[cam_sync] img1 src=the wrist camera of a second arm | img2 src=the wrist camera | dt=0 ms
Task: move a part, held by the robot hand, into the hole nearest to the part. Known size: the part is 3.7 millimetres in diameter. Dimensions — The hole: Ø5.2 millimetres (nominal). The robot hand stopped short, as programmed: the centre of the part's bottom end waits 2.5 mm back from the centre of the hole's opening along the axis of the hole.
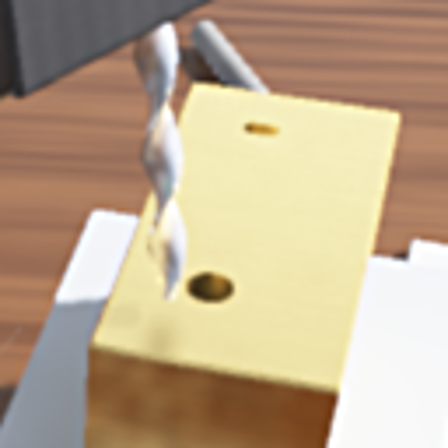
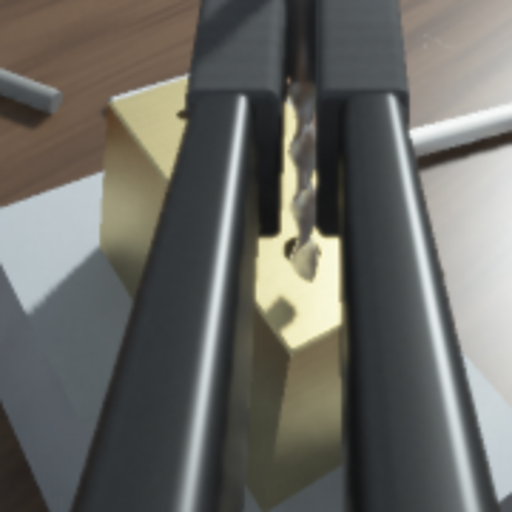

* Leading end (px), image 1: (169, 289)
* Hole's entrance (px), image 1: (209, 287)
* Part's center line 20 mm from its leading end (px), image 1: (156, 90)
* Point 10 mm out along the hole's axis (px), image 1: (220, 200)
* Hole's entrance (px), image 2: (301, 251)
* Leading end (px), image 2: (303, 272)
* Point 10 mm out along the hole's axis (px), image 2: (311, 193)
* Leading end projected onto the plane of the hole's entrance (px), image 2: (301, 287)
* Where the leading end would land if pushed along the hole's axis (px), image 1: (167, 310)
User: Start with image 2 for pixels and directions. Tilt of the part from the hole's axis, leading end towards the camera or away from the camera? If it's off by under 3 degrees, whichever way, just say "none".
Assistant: Away
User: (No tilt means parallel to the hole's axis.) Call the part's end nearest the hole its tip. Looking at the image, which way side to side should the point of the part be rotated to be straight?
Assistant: Left
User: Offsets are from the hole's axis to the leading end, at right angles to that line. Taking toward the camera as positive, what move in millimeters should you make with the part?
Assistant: -6 mm
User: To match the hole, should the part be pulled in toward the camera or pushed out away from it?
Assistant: Pushed out
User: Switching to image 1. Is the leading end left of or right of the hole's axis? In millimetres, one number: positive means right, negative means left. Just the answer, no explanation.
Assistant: -4
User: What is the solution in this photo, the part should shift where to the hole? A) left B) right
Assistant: B
